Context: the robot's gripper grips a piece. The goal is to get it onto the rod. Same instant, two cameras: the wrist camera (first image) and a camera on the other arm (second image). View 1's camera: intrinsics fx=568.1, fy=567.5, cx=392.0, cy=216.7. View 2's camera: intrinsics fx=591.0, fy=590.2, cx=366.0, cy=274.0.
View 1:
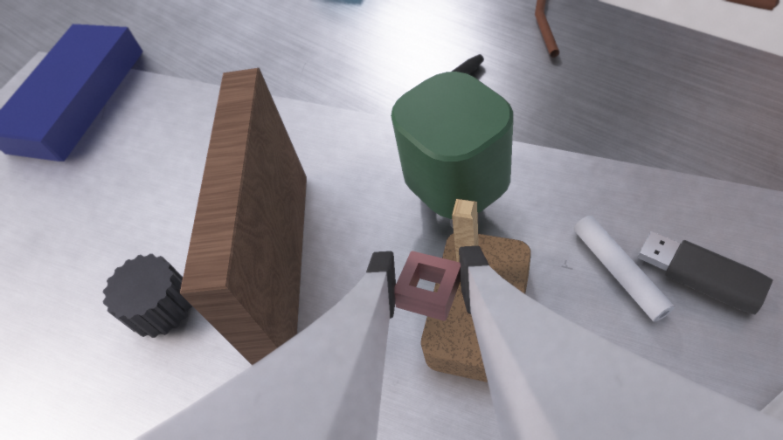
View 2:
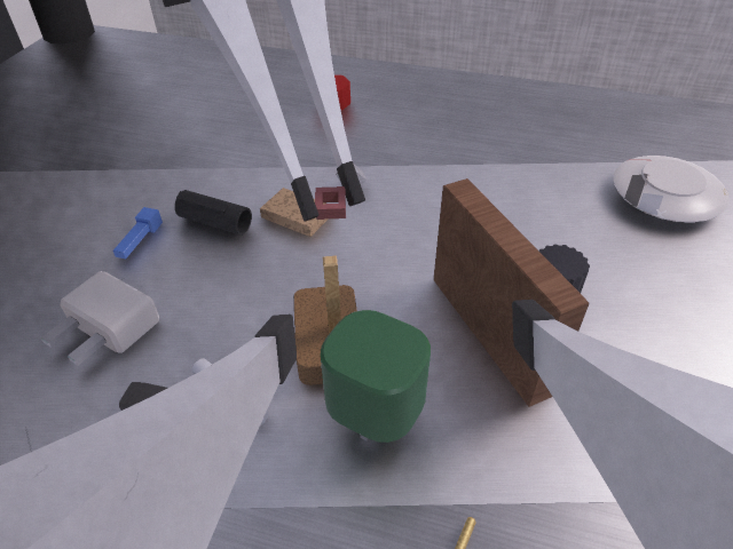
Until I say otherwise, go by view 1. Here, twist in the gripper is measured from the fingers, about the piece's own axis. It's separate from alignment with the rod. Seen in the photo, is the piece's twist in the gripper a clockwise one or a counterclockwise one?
It's a clockwise twist.
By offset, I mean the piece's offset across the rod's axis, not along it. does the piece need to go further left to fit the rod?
no
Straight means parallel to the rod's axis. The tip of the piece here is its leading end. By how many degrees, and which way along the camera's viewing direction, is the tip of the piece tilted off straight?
8° toward the camera
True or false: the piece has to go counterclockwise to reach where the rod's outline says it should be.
True.
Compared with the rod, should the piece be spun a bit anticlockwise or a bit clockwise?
anticlockwise
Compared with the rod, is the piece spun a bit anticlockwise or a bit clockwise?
clockwise
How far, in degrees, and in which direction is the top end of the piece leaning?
4° to the right
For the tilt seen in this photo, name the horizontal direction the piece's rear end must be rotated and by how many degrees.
Left, 4°
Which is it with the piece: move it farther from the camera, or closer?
Move it farther from the camera, 30.5 mm.
